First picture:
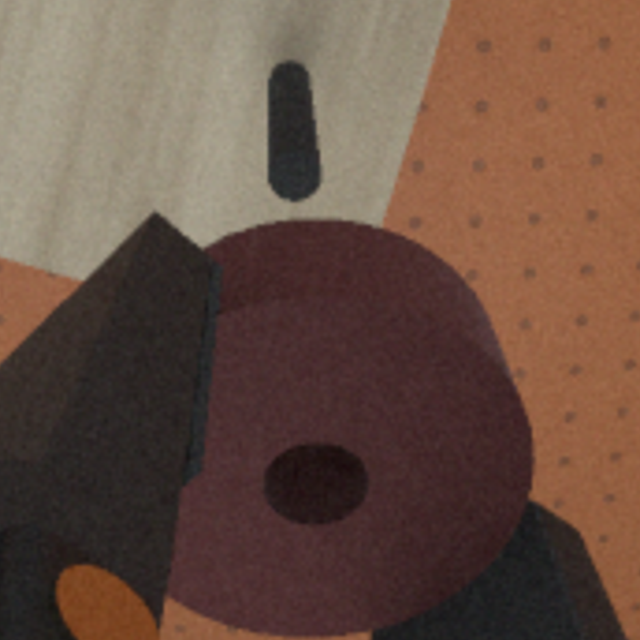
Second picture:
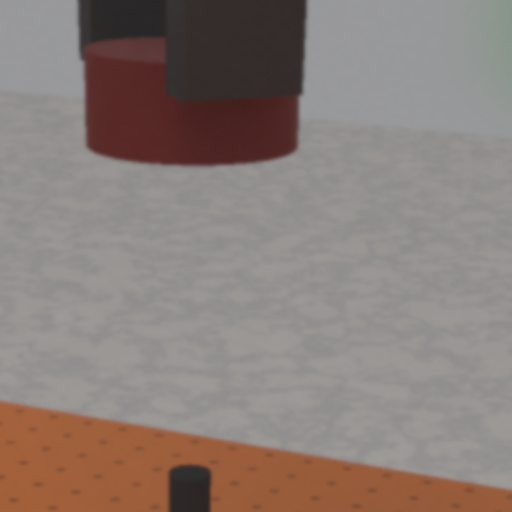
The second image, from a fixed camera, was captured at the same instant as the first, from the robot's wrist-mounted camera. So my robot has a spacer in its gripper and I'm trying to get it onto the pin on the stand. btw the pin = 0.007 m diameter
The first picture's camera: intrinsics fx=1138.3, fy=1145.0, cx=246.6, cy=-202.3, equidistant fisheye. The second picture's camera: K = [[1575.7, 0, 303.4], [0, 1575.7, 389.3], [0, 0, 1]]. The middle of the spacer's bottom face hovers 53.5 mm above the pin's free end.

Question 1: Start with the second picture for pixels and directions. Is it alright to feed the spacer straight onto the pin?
Yes. It's lined up and straight, so slide it straight on.
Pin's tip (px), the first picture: (294,176)
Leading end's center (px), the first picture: (310,388)
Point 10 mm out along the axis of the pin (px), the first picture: (296,204)
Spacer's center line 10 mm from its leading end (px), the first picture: (314,452)
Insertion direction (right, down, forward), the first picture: [0.02, -0.02, 1.00]
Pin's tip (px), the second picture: (189,472)
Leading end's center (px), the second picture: (192,146)
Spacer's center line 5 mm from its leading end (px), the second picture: (192,113)
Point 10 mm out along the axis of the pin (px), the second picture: (189,414)
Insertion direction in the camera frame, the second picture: [-0.02, 0.95, 0.33]
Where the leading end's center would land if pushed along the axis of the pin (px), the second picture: (192,472)
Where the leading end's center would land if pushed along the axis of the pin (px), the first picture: (297,175)
